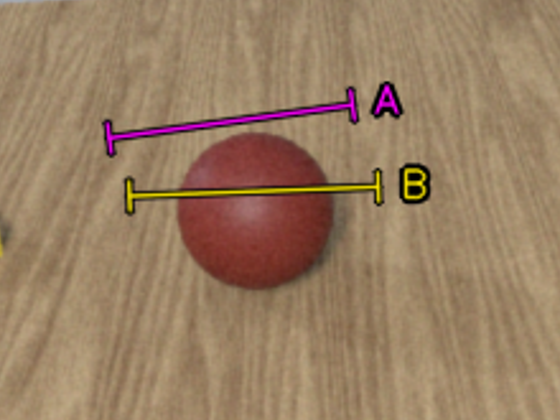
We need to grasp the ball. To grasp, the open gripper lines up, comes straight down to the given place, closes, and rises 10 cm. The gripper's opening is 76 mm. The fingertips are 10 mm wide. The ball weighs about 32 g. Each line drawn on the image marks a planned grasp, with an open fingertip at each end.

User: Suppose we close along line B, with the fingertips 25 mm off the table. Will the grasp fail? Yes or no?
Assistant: No
